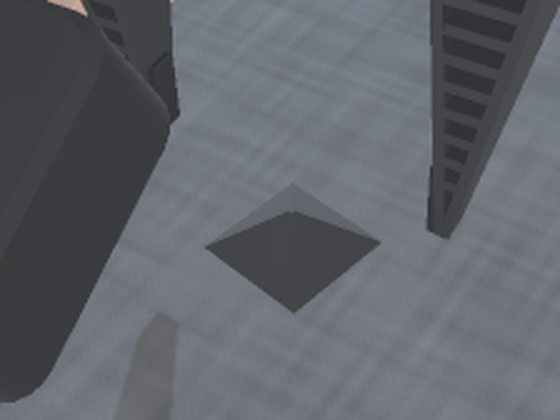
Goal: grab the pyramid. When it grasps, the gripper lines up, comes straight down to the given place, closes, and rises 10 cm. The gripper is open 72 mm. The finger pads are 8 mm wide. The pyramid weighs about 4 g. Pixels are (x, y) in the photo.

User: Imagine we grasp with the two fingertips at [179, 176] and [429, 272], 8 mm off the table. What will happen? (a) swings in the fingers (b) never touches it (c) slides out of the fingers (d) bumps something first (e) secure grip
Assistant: c
